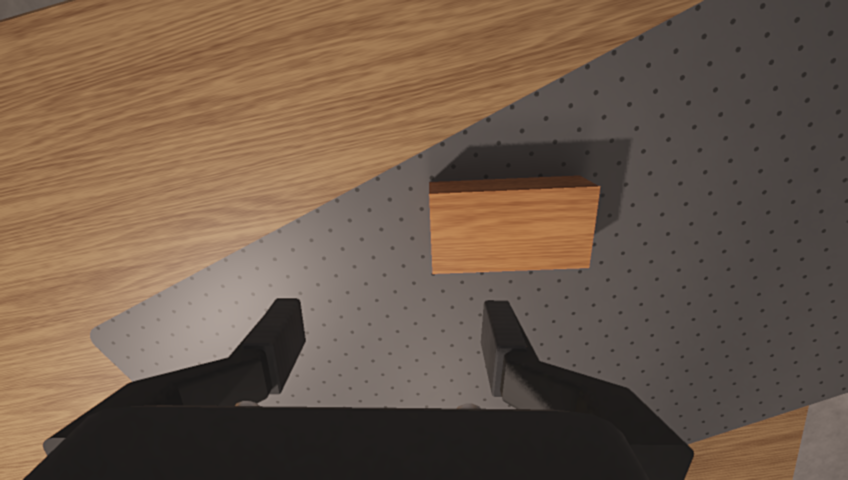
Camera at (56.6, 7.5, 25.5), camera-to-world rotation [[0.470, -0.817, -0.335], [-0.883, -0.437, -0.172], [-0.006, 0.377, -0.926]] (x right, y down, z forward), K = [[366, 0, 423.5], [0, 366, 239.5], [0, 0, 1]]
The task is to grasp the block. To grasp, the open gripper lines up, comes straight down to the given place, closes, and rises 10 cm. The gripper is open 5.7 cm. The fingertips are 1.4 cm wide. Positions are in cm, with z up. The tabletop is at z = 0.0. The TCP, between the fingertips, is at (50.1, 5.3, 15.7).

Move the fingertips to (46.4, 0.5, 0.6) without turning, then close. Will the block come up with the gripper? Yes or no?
No

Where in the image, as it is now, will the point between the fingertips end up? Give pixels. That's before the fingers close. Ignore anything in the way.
(445, 266)

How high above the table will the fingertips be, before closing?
0.6 cm
